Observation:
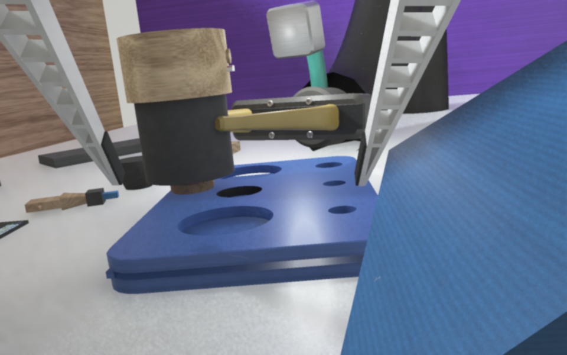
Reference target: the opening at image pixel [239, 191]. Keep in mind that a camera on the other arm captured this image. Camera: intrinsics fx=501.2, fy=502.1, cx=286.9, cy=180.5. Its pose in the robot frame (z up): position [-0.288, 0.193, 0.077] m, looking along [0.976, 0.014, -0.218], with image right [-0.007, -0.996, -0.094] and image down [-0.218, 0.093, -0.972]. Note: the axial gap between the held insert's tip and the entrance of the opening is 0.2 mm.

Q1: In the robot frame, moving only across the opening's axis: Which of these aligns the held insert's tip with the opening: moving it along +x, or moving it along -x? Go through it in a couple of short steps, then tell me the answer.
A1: Move right ≈ 25.4 mm, along [0.16, -0.99, 0.00]
Move to the far side ≈ -19.9 mm, along [0.99, 0.16, 0.00]
x: 25.4 × 0.16 + -19.9 × 0.99 = -15.6 mm
Final answer: -x

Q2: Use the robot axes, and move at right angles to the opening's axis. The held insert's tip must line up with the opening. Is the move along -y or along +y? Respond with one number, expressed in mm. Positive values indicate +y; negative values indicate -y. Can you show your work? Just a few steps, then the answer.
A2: Move right ≈ 25.4 mm, along [0.16, -0.99, 0.00]
Move to the far side ≈ -19.9 mm, along [0.99, 0.16, 0.00]
y: 25.4 × -0.99 + -19.9 × 0.16 = -28.3 mm
Final answer: -28.3

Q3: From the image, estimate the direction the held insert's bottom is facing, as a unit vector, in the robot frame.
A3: [0.00, 0.00, -1.00]

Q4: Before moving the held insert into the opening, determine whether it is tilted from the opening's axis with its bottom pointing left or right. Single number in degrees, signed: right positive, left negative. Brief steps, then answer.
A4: Bottom at (193, 189)
50 mm back along its center line: (181, 101)
If it were straight, that would be at (180, 101)
The difference has a component of 0.0 px right
At about 1.83 px/mm, that's 0.0 / 1.83 = 0.0 mm
Its rear end leans asin(0.0 / 50) = 0° that way
Final answer: 0

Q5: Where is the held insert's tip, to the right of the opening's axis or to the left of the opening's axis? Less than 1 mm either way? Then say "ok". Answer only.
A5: Left

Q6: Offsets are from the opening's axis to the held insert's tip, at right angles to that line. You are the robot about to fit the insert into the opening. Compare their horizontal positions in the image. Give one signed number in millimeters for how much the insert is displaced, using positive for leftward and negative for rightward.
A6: +25.4 mm

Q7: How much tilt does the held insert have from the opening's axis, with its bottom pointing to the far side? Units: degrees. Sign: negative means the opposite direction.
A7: 0

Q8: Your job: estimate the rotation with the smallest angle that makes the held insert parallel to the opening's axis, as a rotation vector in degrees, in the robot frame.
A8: [0, 0, 0]

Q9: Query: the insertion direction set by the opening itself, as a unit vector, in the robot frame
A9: [0.00, 0.00, -1.00]
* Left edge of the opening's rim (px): (216, 194)
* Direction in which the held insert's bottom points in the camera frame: [0.09, 0.97, 0.22]
